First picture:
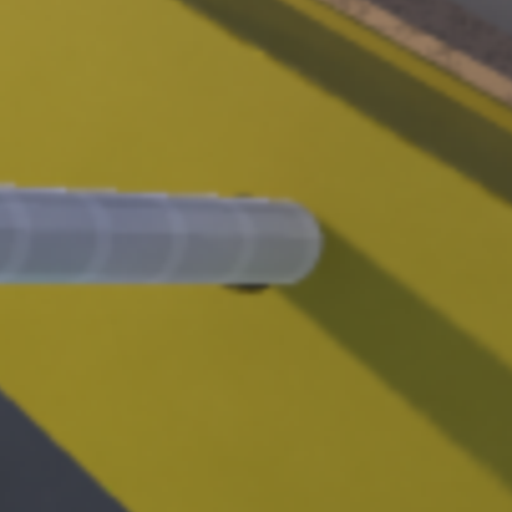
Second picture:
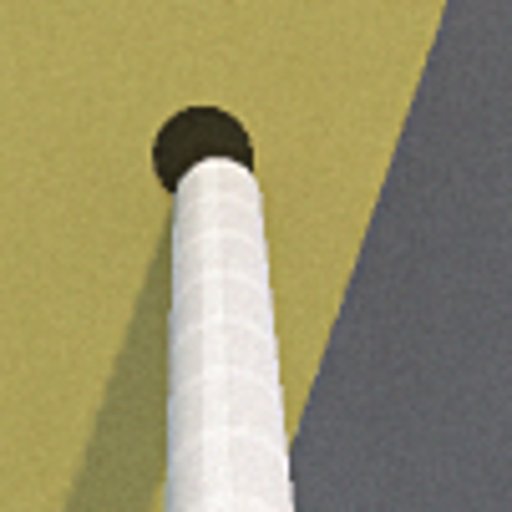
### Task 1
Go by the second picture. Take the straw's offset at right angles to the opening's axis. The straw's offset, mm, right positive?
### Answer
1.8 mm
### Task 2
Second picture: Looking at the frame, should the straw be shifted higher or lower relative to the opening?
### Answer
Higher
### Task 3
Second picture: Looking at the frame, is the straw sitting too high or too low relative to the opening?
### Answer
Too low
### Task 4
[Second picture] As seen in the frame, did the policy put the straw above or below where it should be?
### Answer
Below
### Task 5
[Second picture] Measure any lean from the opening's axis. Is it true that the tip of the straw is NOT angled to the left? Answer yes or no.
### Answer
no
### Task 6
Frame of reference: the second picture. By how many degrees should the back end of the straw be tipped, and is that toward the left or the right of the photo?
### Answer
4°, toward the left.
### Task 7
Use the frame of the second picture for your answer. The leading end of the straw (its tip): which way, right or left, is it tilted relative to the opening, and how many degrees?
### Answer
Left, 4°
